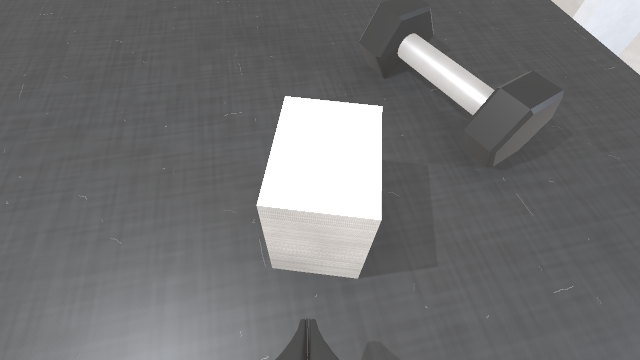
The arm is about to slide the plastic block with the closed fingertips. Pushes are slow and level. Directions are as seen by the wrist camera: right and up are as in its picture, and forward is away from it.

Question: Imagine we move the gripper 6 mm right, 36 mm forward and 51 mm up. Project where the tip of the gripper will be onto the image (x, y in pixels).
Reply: (322, 204)

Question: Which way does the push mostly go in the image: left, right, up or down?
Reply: up

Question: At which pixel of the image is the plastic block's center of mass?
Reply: (323, 192)

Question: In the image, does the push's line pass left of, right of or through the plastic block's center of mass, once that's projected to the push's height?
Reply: Through it

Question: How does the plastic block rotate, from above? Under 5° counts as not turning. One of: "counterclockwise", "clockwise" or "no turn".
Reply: no turn

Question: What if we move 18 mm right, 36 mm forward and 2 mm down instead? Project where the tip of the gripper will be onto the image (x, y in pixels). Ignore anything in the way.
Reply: (344, 308)

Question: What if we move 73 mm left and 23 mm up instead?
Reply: (130, 280)
